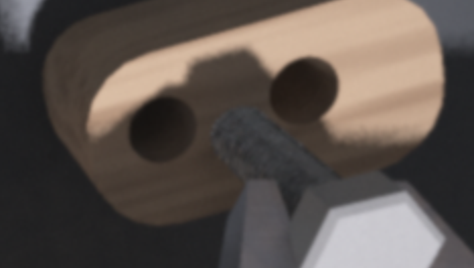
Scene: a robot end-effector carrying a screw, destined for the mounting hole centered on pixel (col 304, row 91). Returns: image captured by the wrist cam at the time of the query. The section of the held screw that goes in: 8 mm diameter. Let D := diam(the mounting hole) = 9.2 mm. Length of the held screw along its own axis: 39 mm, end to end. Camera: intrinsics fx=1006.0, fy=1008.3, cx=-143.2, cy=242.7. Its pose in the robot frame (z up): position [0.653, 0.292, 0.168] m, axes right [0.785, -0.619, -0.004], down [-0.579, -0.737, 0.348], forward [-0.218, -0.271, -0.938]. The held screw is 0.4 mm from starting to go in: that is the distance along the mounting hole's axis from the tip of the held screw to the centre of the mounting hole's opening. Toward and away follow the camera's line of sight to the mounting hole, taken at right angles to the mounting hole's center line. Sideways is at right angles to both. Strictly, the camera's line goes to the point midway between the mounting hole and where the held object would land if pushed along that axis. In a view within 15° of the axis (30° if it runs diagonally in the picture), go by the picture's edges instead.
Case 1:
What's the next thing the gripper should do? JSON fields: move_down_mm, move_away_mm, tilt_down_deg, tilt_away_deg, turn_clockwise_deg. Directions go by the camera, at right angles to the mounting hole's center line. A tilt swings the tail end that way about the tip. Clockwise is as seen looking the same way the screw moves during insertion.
{"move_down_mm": -8.8, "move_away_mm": 4.3, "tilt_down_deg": -4, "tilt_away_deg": -3, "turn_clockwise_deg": 0}
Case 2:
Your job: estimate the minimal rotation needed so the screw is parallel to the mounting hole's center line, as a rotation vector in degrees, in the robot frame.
[-4, 2, 0]
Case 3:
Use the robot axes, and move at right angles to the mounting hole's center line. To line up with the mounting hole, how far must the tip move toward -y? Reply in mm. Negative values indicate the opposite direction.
0.6
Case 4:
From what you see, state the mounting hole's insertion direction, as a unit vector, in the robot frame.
[0.00, 0.00, -1.00]
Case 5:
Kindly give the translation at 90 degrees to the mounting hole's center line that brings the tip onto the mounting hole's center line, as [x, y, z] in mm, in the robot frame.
[9.8, -0.6, 0.0]
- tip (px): [239, 133]
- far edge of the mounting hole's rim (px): [331, 107]
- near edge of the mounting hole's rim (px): [276, 74]
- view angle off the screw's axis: 28 degrees
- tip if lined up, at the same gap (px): [305, 91]
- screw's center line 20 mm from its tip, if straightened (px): [300, 175]
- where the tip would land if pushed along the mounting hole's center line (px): [237, 132]
